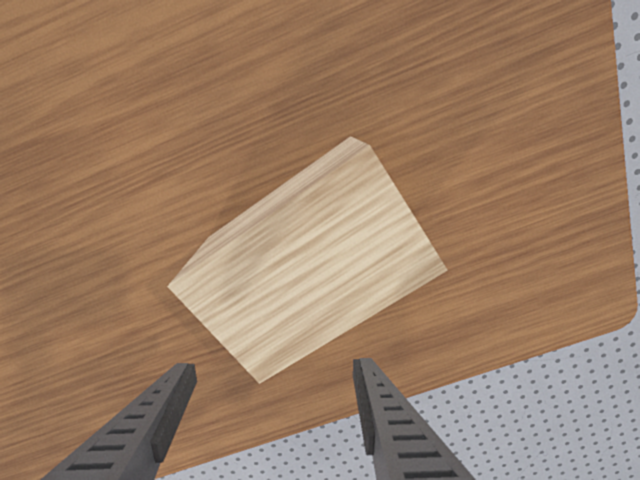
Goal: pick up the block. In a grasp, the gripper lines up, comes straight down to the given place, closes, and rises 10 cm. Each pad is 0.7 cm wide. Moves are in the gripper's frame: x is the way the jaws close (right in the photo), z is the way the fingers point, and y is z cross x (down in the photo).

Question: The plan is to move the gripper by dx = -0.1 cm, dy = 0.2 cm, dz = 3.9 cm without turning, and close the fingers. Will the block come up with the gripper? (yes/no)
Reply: no

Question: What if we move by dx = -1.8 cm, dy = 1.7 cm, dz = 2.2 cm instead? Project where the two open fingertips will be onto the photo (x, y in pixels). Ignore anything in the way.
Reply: (173, 371) and (300, 367)

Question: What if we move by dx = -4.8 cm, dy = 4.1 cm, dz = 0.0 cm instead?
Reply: (75, 469) and (217, 464)
